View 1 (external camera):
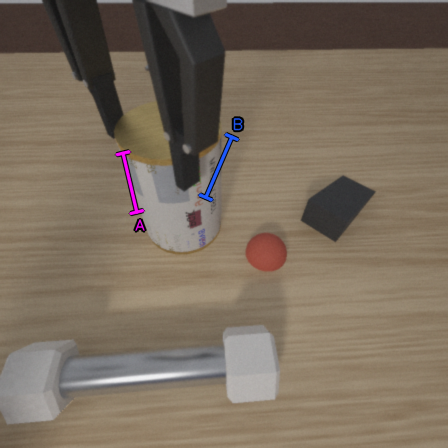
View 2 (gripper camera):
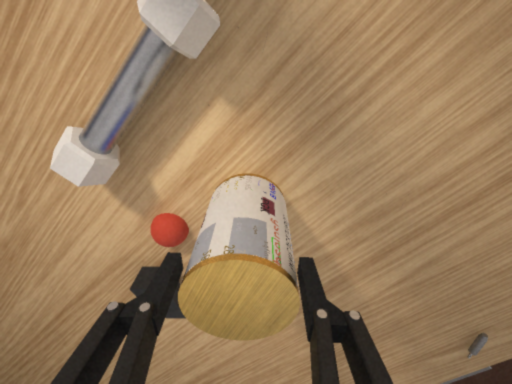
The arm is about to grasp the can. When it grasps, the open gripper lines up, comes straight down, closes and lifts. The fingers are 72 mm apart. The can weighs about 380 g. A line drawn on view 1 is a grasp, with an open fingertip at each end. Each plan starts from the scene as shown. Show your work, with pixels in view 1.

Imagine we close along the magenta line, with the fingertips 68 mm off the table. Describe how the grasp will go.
Open fingertips: [122, 153] and [136, 212]
Way in: clear.
The fingers overlap it by 42 mm from their tips.
They meet a corner or a slope.
That's too steep for friction to hold.
Answer: It slips out as the fingers close.

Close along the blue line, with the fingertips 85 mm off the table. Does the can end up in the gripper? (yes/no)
Open fingertips: [205, 197] and [231, 137]
Way in: clear.
The fingers overlap it by 25 mm from their tips.
They meet a corner or a slope.
That's too steep for friction to hold.
Answer: no
